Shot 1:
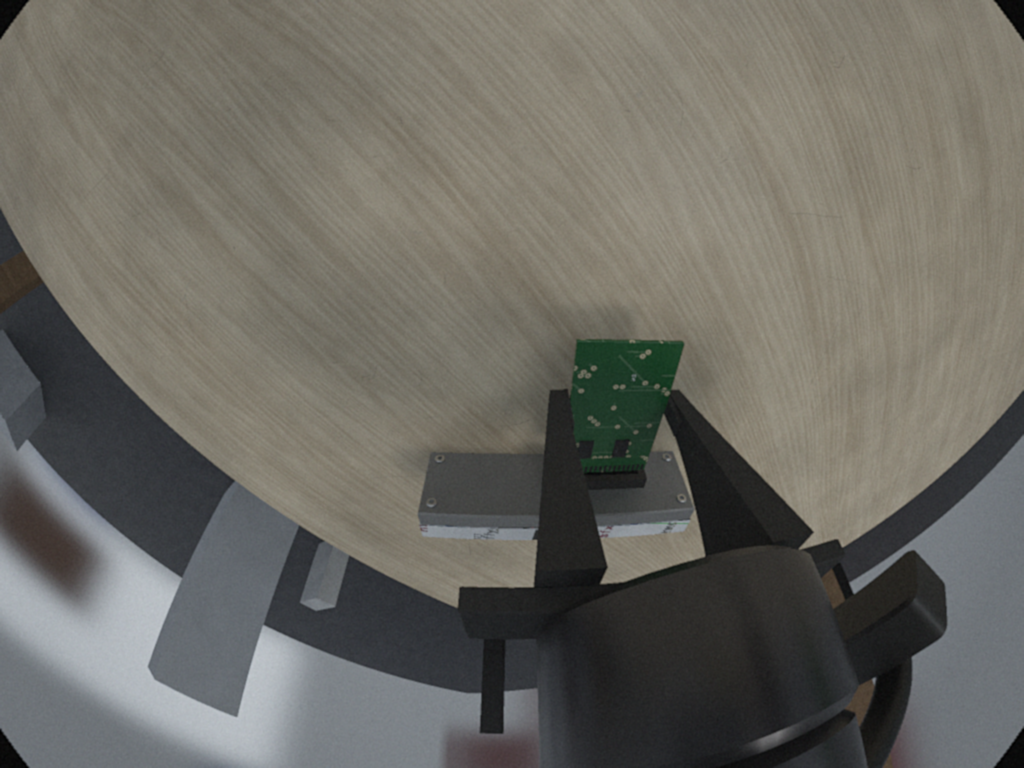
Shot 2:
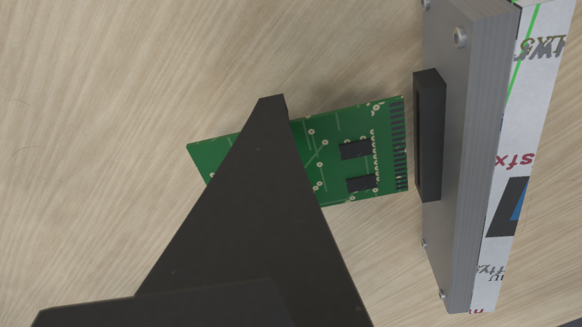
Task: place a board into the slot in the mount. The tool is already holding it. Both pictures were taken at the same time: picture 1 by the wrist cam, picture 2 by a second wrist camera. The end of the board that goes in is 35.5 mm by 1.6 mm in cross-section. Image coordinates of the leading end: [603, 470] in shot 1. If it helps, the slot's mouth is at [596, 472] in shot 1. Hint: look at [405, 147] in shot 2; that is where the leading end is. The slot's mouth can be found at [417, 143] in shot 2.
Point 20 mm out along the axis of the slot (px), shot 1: [604, 438]
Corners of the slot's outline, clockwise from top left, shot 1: [553, 470], [636, 468], [638, 473], [553, 475]
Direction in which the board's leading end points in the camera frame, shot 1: [0.01, 0.78, 0.62]
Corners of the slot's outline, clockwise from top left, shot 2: [416, 88], [419, 94], [419, 188], [417, 182]
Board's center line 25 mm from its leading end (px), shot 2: [323, 164]
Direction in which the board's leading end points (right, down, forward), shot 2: [0.97, -0.21, -0.12]
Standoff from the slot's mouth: 4.3 mm
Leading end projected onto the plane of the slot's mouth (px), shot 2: [420, 144]
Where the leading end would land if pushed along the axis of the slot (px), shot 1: [601, 477]

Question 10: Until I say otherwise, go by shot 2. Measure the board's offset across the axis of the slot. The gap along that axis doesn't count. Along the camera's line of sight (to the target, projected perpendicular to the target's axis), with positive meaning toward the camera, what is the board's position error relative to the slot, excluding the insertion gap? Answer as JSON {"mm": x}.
{"mm": 3.3}

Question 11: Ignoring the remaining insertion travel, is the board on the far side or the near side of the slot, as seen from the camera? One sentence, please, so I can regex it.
It is on the near side.

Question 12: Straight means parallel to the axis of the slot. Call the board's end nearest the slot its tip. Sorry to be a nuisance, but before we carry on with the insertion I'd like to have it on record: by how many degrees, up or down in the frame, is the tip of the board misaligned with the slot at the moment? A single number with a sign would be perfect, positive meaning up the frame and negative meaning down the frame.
+2°

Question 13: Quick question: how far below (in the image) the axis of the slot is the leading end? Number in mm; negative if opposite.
0.4

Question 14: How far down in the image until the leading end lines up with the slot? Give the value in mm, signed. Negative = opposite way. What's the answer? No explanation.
-0.4

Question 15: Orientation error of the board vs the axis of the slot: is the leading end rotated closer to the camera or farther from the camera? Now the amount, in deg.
Farther, 1°

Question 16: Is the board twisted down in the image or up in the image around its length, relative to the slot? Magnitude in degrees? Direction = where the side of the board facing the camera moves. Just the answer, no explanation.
Up, 1°
